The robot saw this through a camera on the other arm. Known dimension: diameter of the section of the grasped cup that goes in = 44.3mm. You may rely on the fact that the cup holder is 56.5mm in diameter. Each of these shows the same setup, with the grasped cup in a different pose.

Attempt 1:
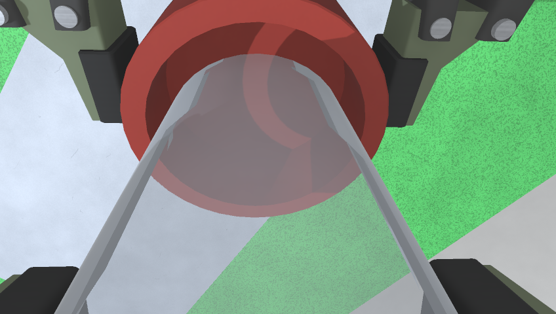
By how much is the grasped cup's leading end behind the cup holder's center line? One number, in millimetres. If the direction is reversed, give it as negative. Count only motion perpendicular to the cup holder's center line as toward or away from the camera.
0
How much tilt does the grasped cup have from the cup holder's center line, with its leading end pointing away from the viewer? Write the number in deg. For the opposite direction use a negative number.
0
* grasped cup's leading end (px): (256,136)
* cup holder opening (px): (256,132)

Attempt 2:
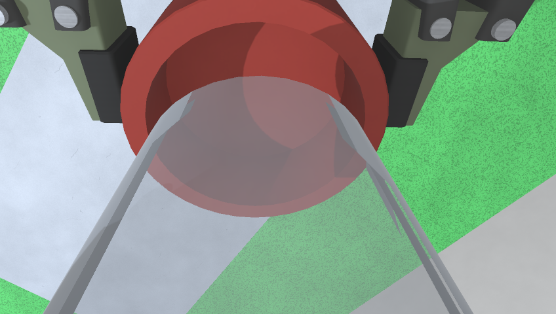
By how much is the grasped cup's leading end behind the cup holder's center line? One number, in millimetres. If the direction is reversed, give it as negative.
-5
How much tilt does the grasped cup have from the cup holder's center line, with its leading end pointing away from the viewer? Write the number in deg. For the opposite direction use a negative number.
0
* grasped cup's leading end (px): (258,178)
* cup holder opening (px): (256,132)

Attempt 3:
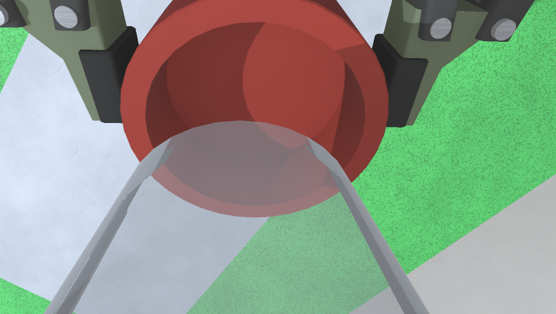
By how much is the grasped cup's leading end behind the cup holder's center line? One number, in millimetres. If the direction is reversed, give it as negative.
1
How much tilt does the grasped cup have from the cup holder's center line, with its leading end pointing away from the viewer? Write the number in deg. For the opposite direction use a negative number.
6
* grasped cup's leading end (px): (241,221)
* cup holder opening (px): (256,132)

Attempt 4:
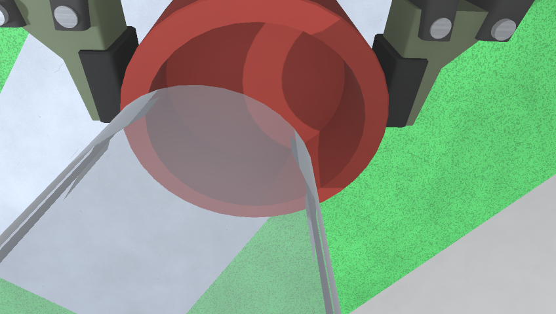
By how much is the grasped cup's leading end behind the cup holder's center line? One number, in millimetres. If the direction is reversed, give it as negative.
0
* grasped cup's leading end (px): (209,178)
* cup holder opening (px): (256,132)

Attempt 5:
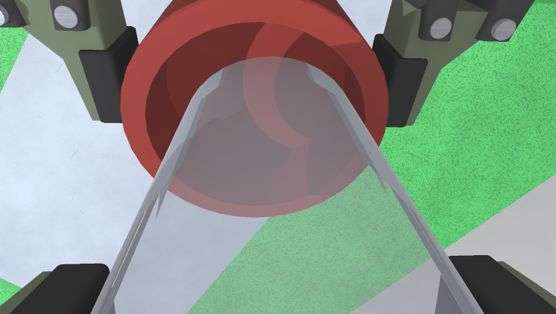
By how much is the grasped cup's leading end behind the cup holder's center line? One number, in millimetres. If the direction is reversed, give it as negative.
1
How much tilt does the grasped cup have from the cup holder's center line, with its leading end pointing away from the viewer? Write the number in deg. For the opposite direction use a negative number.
0
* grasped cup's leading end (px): (269,137)
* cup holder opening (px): (256,132)

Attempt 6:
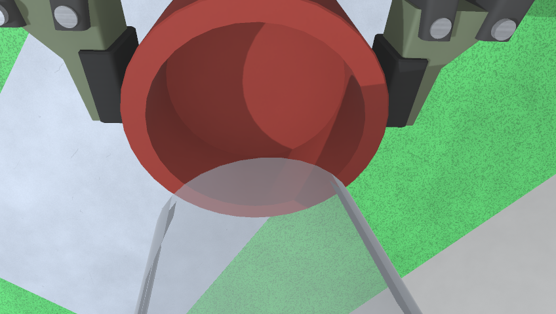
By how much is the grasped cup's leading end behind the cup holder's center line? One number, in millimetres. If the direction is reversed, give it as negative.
11
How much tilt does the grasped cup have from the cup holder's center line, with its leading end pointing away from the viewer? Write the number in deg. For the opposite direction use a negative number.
0
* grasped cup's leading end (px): (258,233)
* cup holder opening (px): (256,132)

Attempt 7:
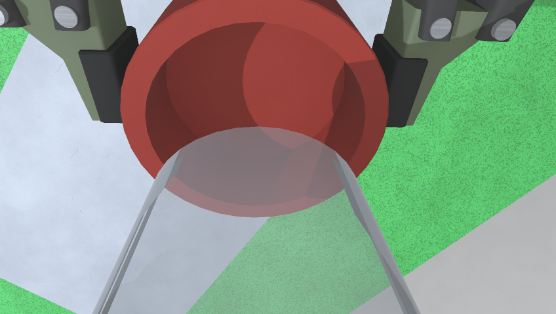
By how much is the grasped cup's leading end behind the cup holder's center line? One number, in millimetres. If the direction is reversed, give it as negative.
4
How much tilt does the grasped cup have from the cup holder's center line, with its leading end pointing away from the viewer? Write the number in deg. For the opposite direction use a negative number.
0
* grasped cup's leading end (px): (256,211)
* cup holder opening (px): (256,132)

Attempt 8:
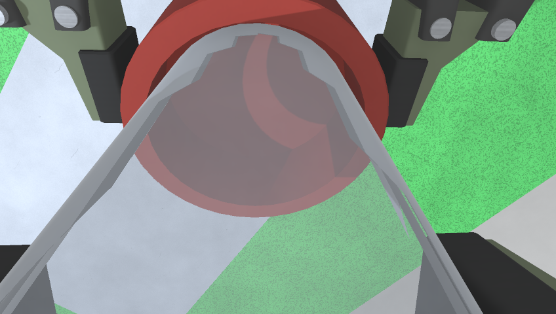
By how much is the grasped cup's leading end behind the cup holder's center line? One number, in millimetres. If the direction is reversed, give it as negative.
-7
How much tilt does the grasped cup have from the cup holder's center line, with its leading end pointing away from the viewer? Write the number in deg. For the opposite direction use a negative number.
0
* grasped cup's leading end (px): (256,115)
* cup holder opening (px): (256,132)
